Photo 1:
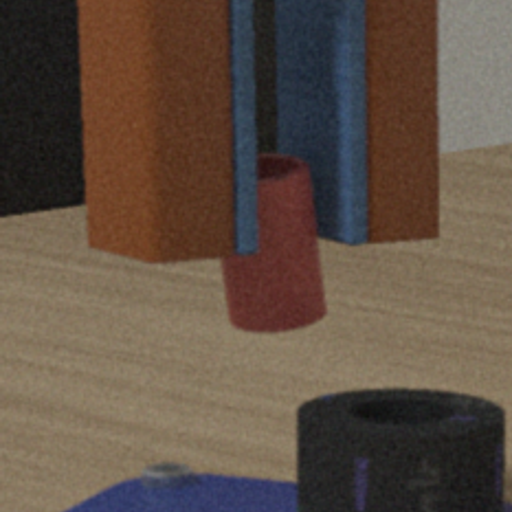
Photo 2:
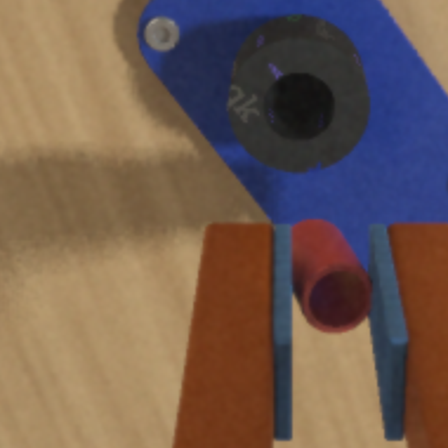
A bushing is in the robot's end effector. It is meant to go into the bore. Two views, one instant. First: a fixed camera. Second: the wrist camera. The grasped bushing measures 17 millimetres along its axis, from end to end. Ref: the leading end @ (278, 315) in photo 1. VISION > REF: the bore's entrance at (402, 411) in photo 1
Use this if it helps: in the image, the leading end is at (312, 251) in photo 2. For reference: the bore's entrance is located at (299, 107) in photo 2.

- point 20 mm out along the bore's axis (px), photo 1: (403, 225)
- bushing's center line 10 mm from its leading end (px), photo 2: (326, 278)
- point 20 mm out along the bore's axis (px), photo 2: (301, 156)
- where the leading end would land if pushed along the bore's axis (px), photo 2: (310, 231)
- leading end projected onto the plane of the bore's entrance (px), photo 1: (278, 376)

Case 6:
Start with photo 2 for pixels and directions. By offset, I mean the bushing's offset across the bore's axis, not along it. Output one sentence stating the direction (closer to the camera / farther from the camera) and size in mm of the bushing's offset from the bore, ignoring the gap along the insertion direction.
The bushing is 20.7 mm farther from the camera.

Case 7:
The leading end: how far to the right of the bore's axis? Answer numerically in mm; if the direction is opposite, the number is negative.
+0.9

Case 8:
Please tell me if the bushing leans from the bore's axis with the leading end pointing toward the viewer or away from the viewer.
away

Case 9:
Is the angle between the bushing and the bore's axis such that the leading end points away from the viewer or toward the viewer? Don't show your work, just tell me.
away

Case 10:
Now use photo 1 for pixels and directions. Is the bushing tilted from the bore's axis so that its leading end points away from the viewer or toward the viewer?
away

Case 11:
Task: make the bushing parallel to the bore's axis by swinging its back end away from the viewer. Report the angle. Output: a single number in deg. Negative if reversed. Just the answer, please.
+10
